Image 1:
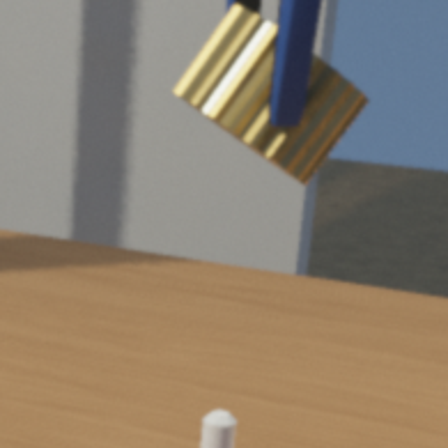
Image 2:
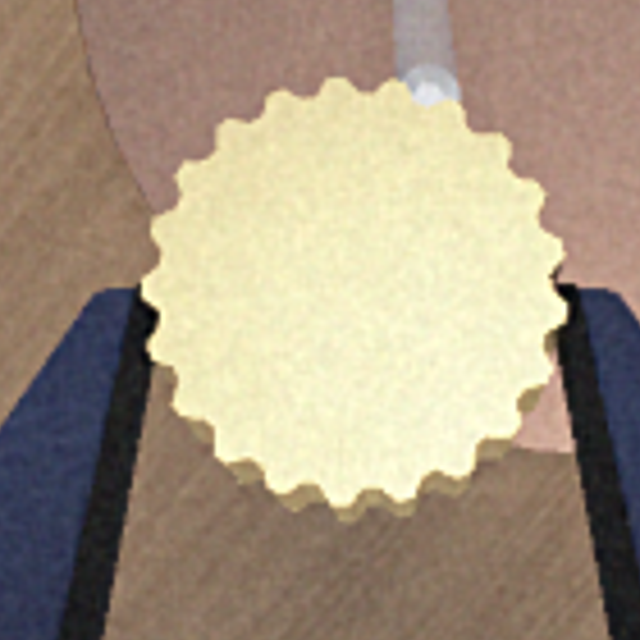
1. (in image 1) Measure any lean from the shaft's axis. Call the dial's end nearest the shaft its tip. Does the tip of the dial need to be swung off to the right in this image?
Yes.
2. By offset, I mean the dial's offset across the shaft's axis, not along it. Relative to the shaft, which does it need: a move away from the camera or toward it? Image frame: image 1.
toward
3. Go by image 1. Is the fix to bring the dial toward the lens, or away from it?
Toward the lens, 6.0 mm.
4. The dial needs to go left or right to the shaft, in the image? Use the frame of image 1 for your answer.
Right
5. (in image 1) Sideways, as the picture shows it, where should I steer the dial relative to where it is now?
Further right
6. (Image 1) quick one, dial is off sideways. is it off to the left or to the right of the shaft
to the left
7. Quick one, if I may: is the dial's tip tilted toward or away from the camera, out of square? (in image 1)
Toward
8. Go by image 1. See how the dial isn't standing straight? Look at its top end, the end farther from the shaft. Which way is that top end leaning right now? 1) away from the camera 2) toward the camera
1
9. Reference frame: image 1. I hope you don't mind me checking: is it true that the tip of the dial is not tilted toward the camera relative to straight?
No
